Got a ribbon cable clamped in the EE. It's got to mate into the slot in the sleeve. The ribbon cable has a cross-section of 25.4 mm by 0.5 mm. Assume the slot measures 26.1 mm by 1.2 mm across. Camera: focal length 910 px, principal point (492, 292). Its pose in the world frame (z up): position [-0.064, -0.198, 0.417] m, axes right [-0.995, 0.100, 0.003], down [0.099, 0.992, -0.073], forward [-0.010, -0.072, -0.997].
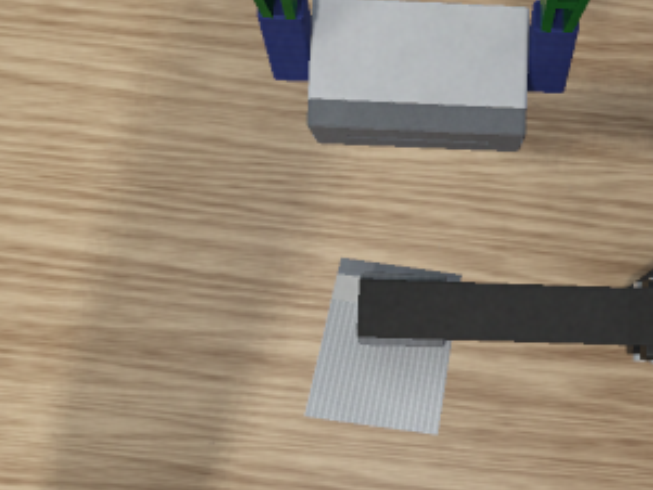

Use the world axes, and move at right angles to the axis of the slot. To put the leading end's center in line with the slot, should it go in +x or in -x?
-x

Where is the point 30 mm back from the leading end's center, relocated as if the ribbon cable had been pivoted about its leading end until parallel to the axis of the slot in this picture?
(396, 411)

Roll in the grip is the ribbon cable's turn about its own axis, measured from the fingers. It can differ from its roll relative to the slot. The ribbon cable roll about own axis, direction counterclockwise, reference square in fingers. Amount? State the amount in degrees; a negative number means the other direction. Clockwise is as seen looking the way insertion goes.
2

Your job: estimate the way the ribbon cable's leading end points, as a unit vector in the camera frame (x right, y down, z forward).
[0.11, -0.86, 0.50]

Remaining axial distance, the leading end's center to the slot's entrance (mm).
23 mm

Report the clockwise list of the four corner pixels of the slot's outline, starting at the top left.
(348, 136), (486, 142), (486, 143), (349, 137)

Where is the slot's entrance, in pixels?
(417, 140)

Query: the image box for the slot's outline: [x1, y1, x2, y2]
[348, 136, 486, 143]

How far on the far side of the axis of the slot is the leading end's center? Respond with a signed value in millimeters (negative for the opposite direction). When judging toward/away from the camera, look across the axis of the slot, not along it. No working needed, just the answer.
19

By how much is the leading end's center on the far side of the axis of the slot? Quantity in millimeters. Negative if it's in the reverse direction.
19

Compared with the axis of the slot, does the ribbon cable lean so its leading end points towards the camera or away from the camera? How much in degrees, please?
Away, 26°

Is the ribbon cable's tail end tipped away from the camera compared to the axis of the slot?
No

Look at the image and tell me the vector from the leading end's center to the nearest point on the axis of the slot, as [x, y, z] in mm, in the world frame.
[-4.0, 0.9, 18.3]

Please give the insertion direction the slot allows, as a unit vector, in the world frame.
[-0.13, -0.99, 0.02]

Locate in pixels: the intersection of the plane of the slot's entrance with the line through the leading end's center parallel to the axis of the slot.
(405, 158)

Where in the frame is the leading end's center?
(401, 266)

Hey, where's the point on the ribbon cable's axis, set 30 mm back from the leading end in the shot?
(376, 398)

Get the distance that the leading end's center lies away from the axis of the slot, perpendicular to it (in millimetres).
19 mm
